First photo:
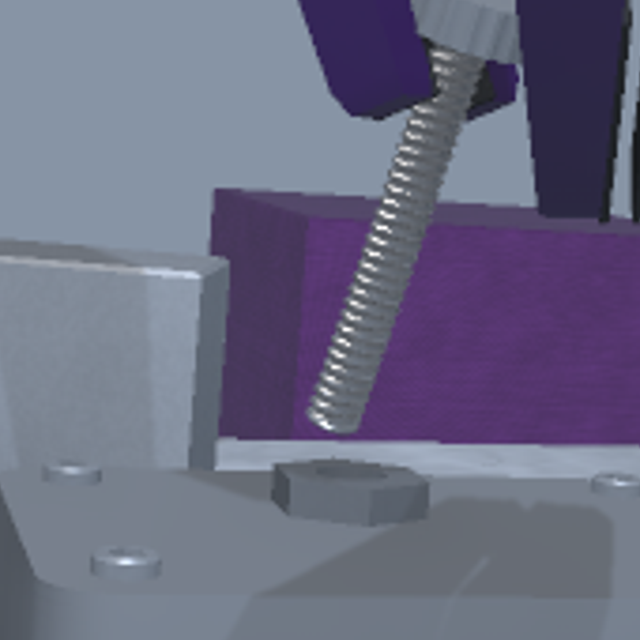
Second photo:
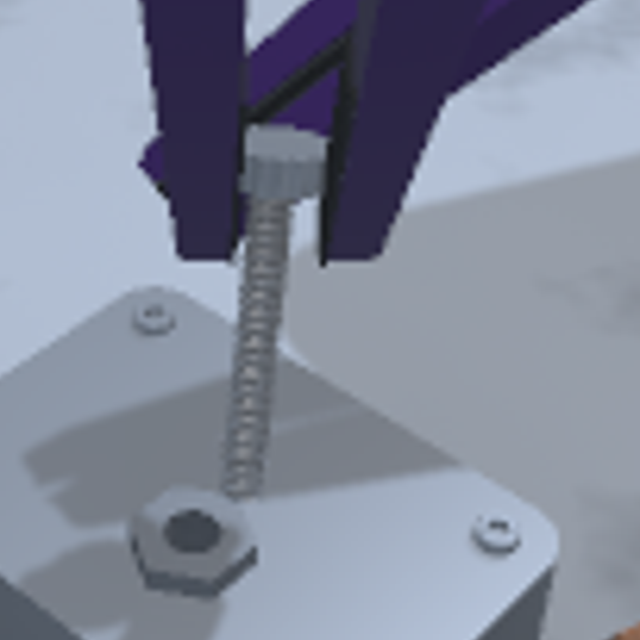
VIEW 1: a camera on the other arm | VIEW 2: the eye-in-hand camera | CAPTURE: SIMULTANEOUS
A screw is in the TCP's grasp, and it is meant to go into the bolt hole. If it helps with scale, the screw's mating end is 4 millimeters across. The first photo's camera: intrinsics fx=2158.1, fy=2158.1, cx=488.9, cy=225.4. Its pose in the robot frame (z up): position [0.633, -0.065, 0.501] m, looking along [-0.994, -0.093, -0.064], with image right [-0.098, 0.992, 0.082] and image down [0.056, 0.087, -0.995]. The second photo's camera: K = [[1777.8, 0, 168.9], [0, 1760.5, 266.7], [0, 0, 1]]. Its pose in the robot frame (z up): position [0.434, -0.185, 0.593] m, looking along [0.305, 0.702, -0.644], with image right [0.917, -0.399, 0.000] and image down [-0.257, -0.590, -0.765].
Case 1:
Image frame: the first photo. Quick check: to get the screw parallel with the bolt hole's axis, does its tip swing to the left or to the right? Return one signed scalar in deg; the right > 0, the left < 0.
+13
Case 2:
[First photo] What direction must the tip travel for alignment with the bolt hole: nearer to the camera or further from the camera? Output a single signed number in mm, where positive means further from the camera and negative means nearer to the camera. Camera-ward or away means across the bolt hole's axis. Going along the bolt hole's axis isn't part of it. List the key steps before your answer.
The first photo: tip at [331, 422], bolt hole at [351, 473]
The second photo: tip at [241, 493], bolt hole at [192, 531]
Let g be the gap along the axis, d the offset away from the first photo's camera, and s the offset to the right in the first photo
s ≈ -1.7 mm
In the first photo it looks 3.5 mm out along the axis: 0.98 g + 0.18 d = 3.5
In the second photo it looks 4.2 mm across the axis (right is positive): -0.83 d - 0.55 s = 4.2
Solving: g = 4.3 mm, d = -3.9 mm
Answer: +3.9
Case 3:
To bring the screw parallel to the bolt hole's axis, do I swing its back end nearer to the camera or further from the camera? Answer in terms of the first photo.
further
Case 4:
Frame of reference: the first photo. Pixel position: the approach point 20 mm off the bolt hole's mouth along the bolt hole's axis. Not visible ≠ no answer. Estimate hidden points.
[372, 200]
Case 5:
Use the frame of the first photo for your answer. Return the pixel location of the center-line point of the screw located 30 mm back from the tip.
[466, 29]
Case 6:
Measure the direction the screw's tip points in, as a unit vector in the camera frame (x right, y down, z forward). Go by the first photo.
[-0.32, 0.90, 0.28]
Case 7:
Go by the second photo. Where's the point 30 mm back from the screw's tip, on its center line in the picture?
[274, 174]
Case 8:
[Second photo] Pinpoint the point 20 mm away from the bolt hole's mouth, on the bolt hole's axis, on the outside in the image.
[194, 371]
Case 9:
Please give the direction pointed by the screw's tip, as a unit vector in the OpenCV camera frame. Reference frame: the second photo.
[-0.08, 0.93, 0.36]
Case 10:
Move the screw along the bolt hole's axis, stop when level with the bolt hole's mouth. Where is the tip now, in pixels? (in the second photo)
[239, 526]
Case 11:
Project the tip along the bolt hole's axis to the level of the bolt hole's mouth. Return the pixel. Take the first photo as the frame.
[327, 481]
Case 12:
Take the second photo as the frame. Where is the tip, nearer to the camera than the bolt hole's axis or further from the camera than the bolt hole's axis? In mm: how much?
further, 0.9 mm
